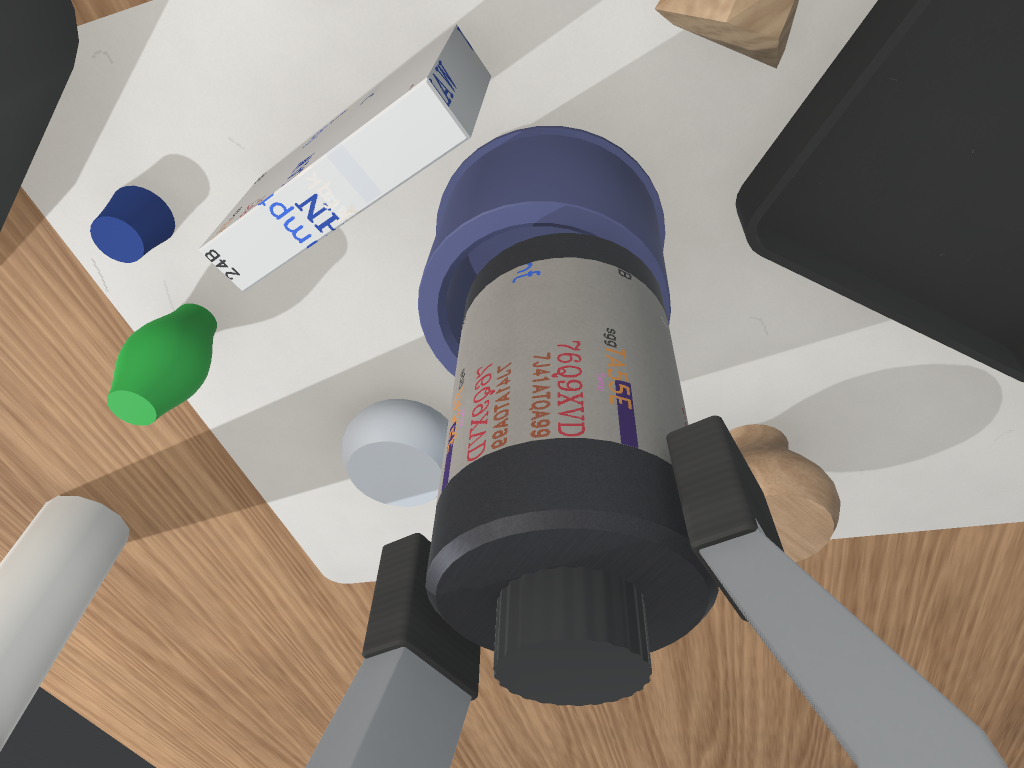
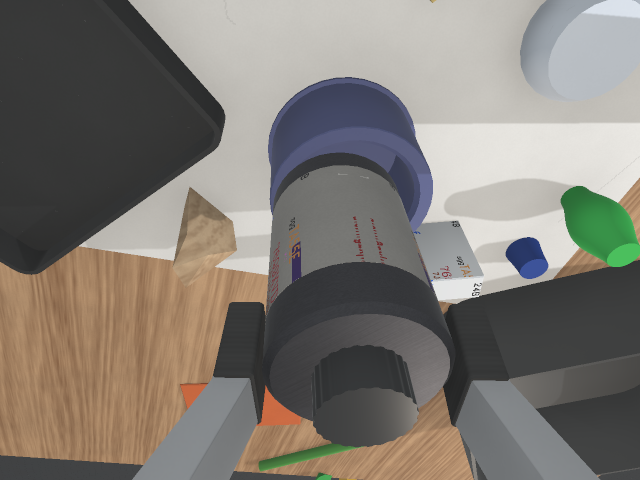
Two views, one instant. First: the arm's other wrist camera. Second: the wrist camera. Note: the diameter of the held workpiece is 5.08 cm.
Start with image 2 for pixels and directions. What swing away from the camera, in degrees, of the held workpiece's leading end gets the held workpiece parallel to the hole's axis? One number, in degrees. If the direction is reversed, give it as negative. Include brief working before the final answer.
Leading end at [336, 207]
50 mm back along its center line: [348, 293]
If it were straight, that would be at [349, 300]
The difference has a component of 7.1 px nearer to the camera
At about 2.11 px/mm, that's 7.1 / 2.11 = 3.4 mm
Its rear end leans asin(3.4 / 50) = 4° that way, so its leading end points further from the camera
Answer: -4
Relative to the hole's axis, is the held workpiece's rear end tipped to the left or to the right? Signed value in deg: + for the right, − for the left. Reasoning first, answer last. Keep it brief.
Leading end at [336, 207]
50 mm back along its center line: [348, 293]
If it were straight, that would be at [349, 300]
The difference has a component of 0.1 px to the right
At about 3.15 px/mm, that's 0.1 / 3.15 = 0.0 mm
Its rear end leans asin(0.0 / 50) = 0° that way
Answer: 0
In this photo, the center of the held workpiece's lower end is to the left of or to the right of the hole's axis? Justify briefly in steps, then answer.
Leading end at [336, 207], hole at [351, 202]
Gap along the axis ≈ 2.9 mm
Pushed straight in, it lands at [335, 203]
Its miss has a component of 16.2 px to the left
Scale that way ≈ 2.44 px/mm
Offset = 16.2 / 2.44 = 6.6 mm
Answer: left
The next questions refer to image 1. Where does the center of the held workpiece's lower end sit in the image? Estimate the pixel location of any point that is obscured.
[563, 314]
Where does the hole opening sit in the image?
[542, 318]
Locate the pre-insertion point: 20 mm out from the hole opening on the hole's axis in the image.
[538, 366]
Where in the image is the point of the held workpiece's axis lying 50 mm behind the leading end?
[567, 464]
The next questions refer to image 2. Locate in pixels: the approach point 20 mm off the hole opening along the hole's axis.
[357, 233]
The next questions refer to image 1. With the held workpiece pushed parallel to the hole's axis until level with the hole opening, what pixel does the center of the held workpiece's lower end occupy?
[563, 308]
